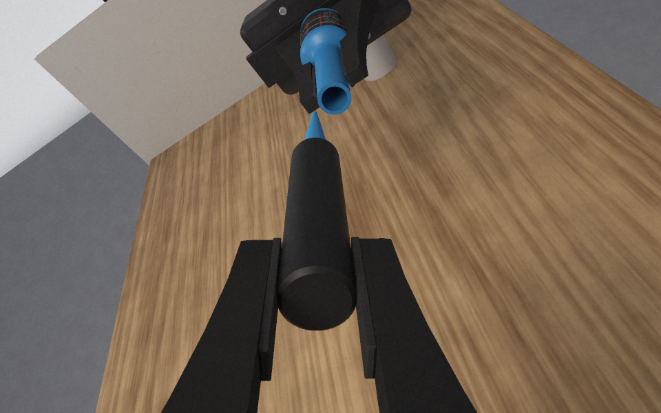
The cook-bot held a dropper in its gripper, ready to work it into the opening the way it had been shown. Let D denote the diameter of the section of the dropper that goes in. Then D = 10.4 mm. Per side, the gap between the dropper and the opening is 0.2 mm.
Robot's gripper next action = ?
Tilt the dropper's tail end 7.7 deg away from the camera, pivoting on its tip. Move the dropper 0.0087 m right and 0.0033 m toward the camera. Then slide it straight in.
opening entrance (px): (334, 98)
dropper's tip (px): (314, 113)
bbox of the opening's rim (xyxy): [321, 86, 347, 111]
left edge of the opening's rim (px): (321, 100)
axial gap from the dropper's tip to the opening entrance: 0.0055 m
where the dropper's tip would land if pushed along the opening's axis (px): (314, 108)
